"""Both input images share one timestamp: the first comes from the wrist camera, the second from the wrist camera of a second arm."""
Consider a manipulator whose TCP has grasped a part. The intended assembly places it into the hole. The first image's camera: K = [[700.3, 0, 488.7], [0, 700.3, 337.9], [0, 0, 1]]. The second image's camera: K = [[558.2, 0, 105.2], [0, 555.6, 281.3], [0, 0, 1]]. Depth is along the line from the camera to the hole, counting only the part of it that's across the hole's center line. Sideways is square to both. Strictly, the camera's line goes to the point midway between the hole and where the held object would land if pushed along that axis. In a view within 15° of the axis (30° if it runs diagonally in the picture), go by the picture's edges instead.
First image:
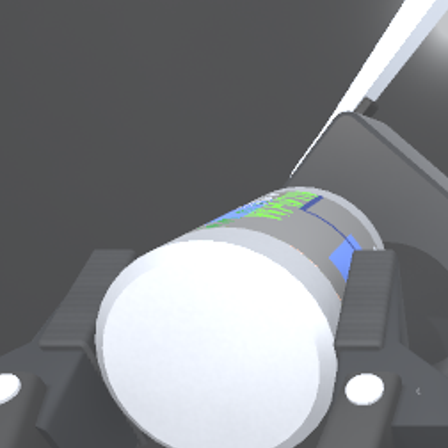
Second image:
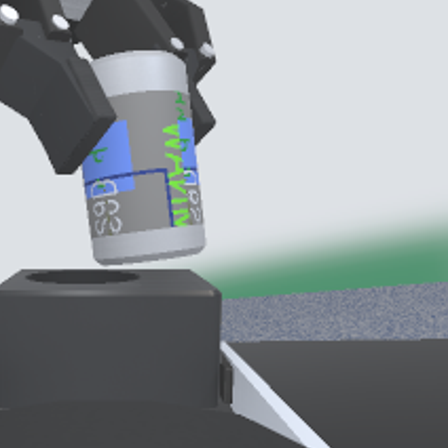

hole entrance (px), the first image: [389, 320]
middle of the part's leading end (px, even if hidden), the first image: [310, 265]
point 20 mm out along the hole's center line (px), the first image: [367, 341]
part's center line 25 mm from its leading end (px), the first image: [275, 300]
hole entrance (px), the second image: [83, 276]
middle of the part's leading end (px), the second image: [150, 258]
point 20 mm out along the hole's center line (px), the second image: [82, 207]
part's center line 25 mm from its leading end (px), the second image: [139, 172]
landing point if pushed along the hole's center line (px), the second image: [150, 276]
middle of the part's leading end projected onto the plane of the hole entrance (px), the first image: [317, 262]

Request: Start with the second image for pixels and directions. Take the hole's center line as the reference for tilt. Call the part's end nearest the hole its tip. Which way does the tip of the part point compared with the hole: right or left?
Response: Right

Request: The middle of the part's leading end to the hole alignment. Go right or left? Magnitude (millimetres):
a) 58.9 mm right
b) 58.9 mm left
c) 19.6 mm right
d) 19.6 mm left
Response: d

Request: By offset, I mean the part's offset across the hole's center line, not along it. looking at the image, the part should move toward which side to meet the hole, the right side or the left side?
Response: the left side

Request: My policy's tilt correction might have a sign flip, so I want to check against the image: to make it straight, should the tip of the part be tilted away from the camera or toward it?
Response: The tip should be tilted away from the camera.

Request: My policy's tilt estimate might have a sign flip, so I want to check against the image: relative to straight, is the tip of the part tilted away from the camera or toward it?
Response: The tip is tilted toward the camera.

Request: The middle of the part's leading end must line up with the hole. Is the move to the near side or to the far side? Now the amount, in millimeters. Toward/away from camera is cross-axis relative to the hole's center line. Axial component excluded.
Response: 0.6 mm to the near side

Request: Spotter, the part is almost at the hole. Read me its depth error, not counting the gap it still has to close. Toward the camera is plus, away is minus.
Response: -0.6 mm

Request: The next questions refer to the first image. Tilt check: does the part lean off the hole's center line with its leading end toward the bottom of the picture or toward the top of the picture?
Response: up

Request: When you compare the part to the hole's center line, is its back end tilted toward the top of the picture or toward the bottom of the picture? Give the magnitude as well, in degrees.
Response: 8 degrees down
